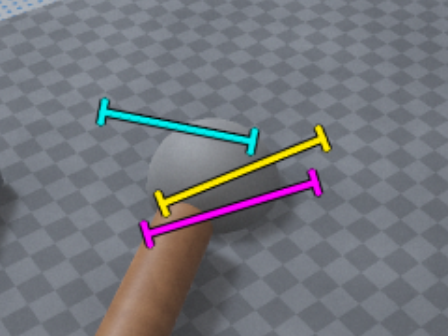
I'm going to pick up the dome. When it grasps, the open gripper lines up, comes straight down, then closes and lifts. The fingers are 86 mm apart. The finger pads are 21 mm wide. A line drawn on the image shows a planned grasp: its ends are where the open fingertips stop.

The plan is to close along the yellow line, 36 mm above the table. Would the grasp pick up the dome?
No.
